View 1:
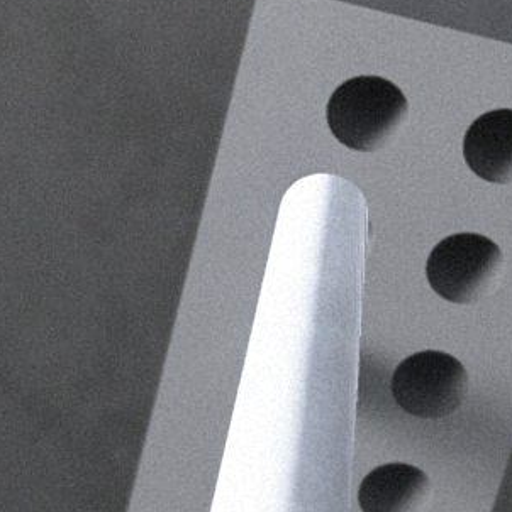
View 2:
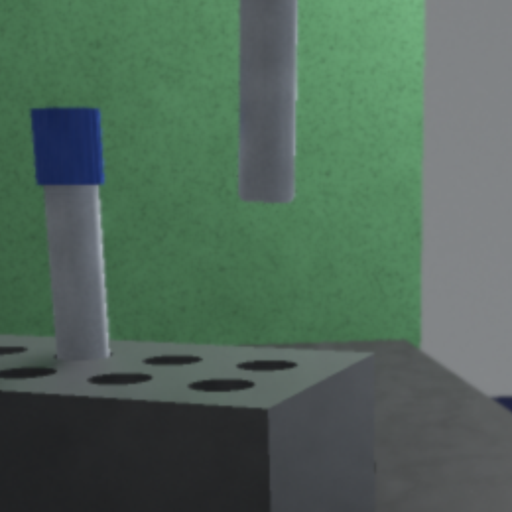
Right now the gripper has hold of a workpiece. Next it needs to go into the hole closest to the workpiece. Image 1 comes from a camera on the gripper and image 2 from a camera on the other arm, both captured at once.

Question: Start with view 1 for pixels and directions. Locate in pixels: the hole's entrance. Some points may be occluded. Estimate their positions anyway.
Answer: (367, 113)
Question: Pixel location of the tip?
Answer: (325, 211)
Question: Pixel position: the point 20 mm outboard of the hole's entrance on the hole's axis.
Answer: (362, 179)
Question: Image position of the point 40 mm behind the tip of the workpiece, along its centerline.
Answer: (294, 423)
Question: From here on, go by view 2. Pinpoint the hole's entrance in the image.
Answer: (266, 365)
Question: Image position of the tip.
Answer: (266, 201)
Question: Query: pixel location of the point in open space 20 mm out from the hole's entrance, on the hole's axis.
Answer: (263, 251)
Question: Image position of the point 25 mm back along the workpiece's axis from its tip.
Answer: (267, 48)
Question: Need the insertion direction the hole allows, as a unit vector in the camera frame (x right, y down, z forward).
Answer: [0.01, 0.96, 0.28]
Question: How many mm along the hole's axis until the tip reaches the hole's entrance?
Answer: 28.3 mm
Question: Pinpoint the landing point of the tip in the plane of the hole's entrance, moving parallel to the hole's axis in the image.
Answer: (270, 361)
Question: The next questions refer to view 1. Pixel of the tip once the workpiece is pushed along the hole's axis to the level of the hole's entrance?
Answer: (338, 113)
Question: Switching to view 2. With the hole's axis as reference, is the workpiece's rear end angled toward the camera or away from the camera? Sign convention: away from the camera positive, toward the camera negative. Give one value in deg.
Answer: 0
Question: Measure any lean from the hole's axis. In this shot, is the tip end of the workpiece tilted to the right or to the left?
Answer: It's tilted to the left.
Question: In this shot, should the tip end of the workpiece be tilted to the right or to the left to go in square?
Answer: It should be tilted to the right.
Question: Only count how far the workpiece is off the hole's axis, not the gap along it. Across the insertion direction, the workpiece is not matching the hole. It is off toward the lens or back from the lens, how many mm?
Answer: Back from the lens, 3.8 mm.
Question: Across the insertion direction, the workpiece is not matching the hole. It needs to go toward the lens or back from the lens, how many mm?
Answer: Toward the lens, 3.8 mm.
